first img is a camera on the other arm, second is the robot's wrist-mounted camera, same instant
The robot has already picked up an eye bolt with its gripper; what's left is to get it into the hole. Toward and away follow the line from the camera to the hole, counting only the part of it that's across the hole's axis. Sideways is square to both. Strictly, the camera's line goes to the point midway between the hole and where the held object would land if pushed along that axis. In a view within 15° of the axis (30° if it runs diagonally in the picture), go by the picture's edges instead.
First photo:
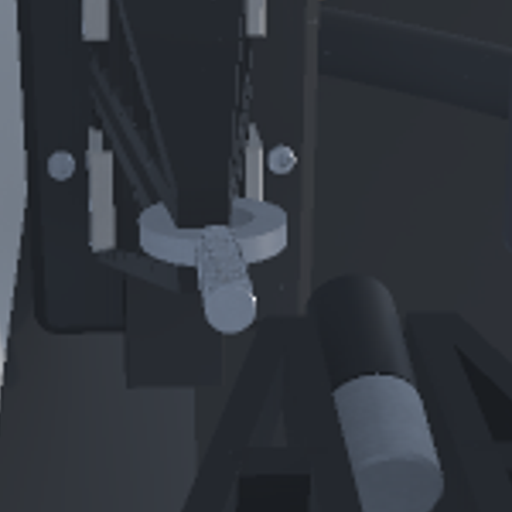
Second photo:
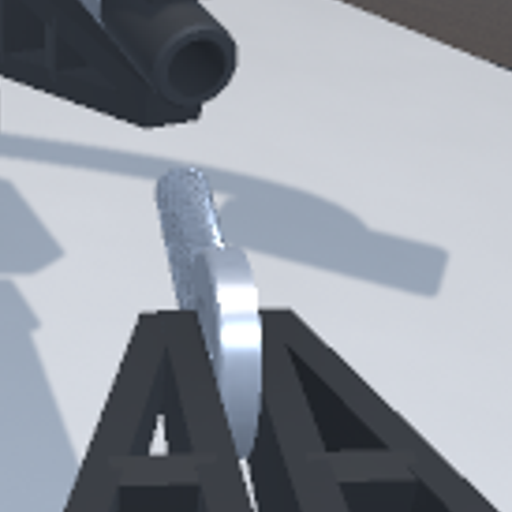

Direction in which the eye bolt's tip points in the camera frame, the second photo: [0.01, -0.61, 0.79]
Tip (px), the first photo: (230, 309)
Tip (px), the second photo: (181, 188)
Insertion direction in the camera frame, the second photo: [-0.25, -0.58, 0.77]
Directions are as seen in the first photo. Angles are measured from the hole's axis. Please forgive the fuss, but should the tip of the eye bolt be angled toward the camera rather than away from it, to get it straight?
No
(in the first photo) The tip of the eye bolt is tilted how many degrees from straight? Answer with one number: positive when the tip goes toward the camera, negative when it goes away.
+15°
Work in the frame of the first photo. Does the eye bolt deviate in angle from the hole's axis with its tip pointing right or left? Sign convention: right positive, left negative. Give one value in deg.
3
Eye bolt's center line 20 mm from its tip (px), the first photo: (215, 241)
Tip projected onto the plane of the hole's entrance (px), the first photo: (232, 325)
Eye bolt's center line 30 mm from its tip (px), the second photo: (232, 404)
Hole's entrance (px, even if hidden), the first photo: (348, 308)
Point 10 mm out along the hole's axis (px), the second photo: (244, 121)
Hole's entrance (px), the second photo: (197, 68)
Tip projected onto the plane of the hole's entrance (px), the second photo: (171, 175)
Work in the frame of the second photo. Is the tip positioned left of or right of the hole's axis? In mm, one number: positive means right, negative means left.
-7.7
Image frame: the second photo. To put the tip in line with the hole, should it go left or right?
Right
